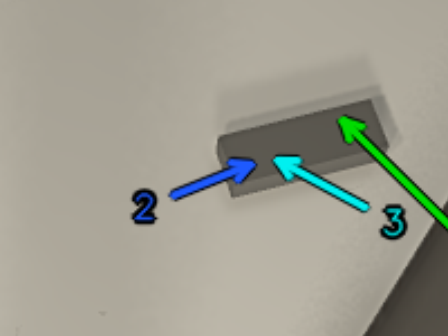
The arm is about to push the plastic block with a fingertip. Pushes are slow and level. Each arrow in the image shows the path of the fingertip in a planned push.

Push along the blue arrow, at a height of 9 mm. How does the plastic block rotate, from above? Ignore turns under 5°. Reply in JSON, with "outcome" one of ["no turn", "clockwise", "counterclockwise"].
{"outcome": "no turn"}
